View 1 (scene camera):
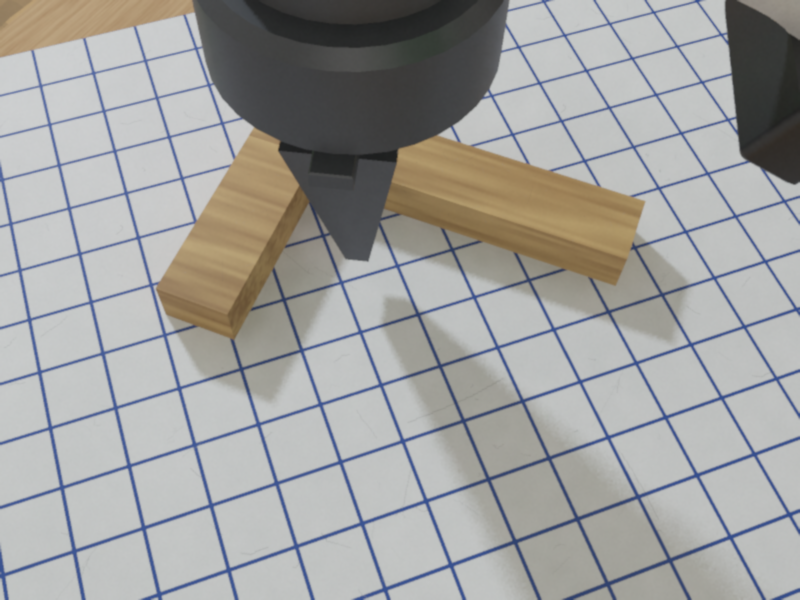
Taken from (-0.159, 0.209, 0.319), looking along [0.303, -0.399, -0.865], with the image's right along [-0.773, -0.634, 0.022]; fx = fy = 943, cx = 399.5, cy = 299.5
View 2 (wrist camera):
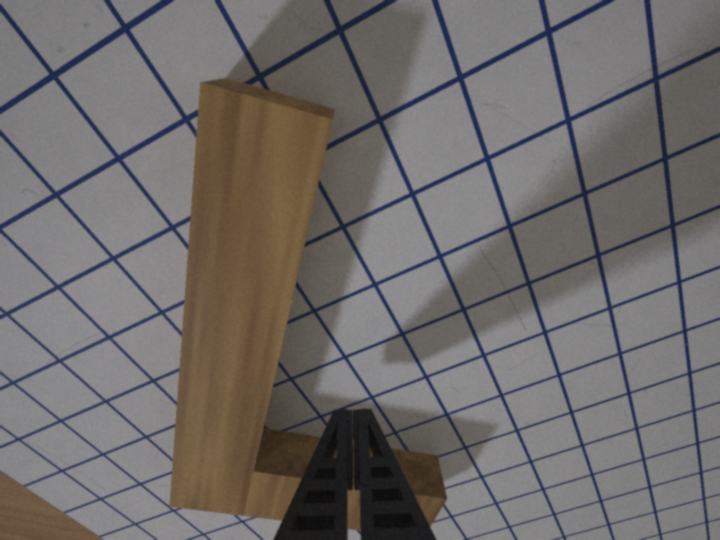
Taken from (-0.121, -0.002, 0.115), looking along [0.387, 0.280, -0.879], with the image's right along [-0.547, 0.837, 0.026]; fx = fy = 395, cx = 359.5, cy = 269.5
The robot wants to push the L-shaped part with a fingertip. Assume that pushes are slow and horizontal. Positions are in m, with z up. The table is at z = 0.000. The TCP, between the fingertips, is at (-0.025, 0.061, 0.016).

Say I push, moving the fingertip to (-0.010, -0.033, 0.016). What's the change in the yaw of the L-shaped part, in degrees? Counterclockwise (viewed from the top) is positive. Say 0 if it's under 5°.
15

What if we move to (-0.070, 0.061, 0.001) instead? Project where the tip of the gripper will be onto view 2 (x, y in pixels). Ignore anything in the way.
(421, 308)
